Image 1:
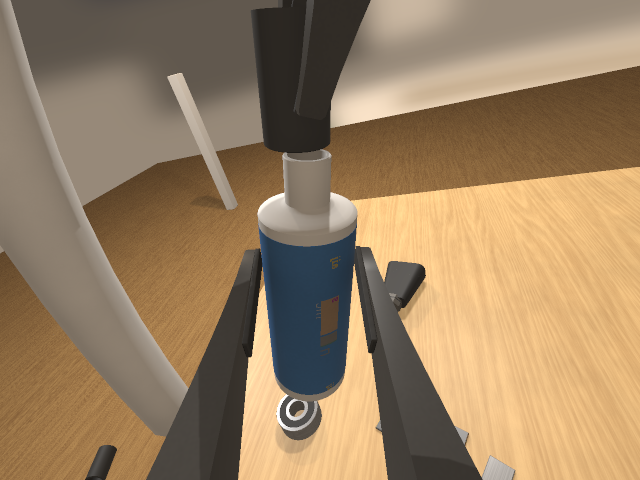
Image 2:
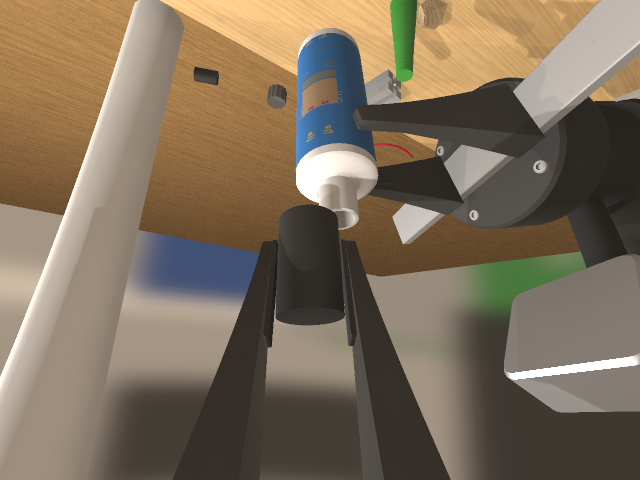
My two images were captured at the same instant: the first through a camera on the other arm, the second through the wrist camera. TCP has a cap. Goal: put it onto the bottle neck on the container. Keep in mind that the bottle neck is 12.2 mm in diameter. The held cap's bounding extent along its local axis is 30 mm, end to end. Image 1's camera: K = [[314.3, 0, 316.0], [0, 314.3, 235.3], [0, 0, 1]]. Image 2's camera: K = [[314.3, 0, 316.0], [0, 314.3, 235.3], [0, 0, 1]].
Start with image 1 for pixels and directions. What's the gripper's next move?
Shift the cap 0.25 cm right and 0.92 cm toward the camera. Then slide it straight on.
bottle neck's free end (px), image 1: (306, 154)
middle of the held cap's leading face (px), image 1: (297, 143)
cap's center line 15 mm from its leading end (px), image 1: (294, 82)
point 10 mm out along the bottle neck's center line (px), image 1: (306, 111)
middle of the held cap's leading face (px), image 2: (308, 220)
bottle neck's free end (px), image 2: (339, 220)
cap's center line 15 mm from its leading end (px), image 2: (309, 265)
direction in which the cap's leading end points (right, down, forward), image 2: [-0.03, -0.88, 0.48]
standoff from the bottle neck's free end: 0.03 cm
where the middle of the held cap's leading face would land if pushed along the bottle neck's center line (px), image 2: (308, 219)
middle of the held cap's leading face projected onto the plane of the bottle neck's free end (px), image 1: (297, 144)
